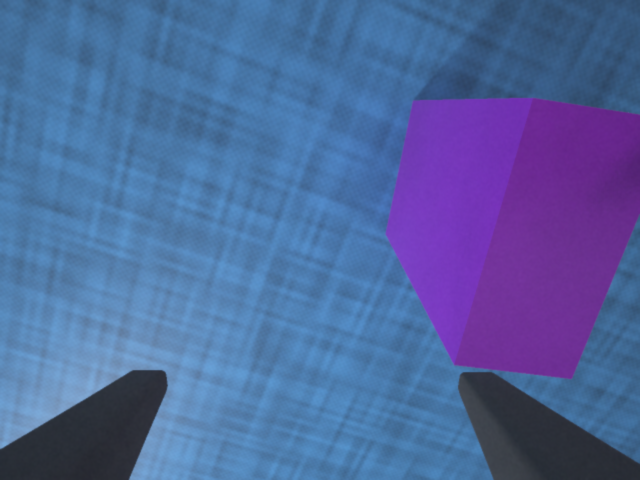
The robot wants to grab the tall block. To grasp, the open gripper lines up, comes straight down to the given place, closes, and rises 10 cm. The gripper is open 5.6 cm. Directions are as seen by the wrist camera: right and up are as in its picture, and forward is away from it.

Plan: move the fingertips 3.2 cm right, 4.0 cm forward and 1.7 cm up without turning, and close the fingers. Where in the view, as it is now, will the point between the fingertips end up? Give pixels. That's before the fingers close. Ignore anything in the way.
[425, 275]

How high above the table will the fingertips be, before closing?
7.4 cm

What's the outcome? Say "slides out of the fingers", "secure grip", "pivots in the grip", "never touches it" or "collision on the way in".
collision on the way in
